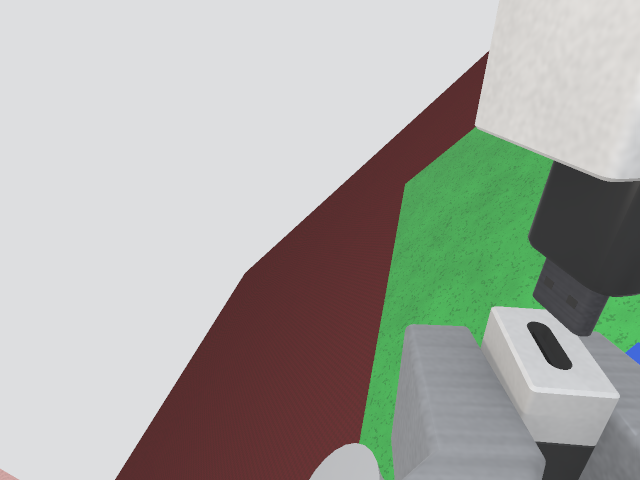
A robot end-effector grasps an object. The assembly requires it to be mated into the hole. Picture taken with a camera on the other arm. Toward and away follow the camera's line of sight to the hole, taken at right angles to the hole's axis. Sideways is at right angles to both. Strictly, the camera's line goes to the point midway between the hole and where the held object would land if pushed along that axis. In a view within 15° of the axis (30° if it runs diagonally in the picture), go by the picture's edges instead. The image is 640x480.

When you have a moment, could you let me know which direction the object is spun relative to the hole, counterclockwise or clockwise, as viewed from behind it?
Counterclockwise
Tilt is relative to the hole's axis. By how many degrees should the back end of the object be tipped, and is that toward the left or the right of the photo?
2.2°, toward the left.
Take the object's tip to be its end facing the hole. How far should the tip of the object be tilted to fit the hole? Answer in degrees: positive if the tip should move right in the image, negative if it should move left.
+2.2°
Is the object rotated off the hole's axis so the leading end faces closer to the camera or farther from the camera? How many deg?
0.1° farther
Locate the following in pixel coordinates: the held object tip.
(559, 314)
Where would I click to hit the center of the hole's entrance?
(548, 343)
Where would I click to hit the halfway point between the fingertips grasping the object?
(630, 146)
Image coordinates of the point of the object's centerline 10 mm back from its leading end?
(591, 239)
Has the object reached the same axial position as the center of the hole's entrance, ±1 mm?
No
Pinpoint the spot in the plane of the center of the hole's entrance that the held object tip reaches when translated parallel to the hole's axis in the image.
(548, 344)
